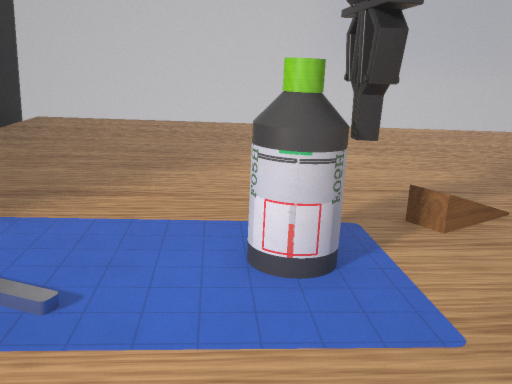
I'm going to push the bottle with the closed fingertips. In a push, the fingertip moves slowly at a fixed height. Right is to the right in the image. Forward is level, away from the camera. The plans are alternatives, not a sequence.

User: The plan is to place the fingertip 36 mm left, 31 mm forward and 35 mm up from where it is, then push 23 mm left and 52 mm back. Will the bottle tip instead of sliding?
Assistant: Yes

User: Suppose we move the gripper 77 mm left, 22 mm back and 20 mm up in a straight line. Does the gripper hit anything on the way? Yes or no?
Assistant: Yes

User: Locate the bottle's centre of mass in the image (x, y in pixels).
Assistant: (296, 182)

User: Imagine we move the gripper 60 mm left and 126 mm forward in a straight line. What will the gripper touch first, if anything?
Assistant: Nothing

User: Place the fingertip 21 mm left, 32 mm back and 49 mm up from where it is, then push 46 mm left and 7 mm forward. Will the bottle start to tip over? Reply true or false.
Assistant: true

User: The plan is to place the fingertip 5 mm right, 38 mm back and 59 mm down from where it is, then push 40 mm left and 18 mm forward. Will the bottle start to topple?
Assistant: No.
